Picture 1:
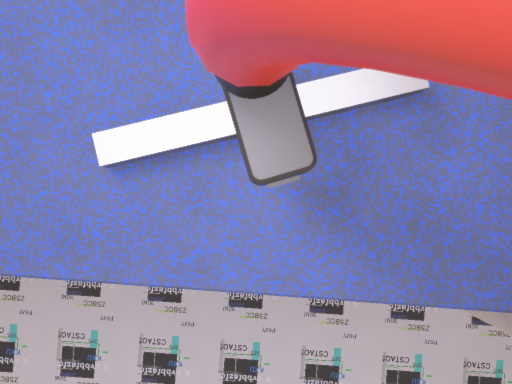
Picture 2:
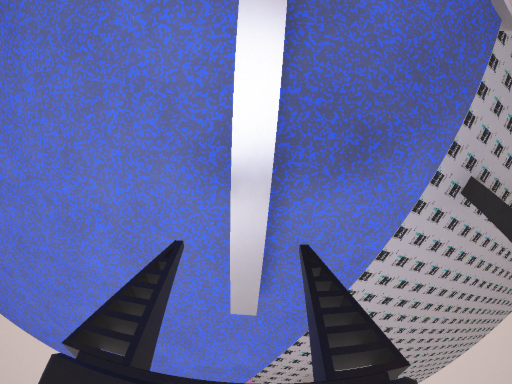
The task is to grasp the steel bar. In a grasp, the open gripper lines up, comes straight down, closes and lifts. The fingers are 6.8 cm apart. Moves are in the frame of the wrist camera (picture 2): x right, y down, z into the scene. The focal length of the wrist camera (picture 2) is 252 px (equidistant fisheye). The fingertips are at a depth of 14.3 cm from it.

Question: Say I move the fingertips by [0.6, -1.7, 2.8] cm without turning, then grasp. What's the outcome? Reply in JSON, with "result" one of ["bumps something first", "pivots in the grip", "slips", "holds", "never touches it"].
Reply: {"result": "never touches it"}

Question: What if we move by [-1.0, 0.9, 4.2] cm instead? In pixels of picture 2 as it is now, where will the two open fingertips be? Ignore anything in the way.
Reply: [187, 244] and [276, 247]

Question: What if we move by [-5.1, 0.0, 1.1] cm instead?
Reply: [119, 236] and [214, 243]
